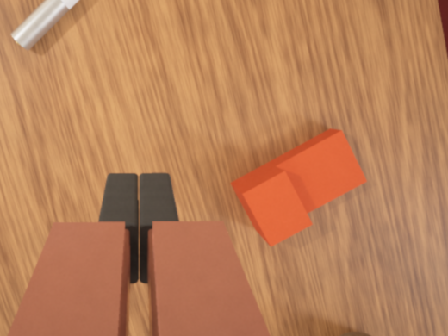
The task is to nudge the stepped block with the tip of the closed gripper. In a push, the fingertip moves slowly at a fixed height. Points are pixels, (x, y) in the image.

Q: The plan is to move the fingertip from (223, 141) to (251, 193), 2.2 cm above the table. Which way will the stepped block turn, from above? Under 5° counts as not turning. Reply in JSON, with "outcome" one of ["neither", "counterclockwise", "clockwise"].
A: {"outcome": "counterclockwise"}
